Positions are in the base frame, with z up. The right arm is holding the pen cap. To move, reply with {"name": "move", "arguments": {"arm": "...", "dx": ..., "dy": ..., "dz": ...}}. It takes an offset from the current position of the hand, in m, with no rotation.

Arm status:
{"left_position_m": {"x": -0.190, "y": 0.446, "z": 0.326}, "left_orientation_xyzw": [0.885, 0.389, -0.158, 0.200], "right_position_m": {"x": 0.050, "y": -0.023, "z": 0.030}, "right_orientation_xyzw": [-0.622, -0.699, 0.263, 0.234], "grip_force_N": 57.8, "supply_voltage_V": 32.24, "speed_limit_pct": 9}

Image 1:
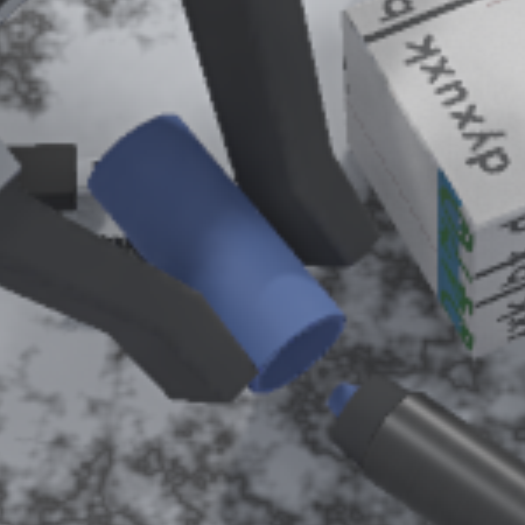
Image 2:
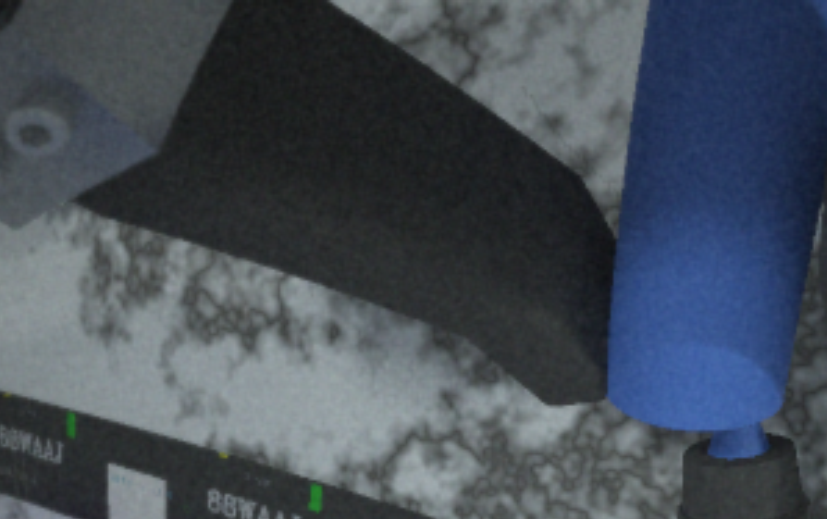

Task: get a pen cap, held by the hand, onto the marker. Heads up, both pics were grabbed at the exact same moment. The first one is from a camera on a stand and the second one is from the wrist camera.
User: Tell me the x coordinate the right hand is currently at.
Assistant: 0.050
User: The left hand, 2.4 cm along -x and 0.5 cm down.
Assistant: {"name": "move", "arguments": {"arm": "left", "dx": -0.024, "dy": 0.000, "dz": -0.005}}
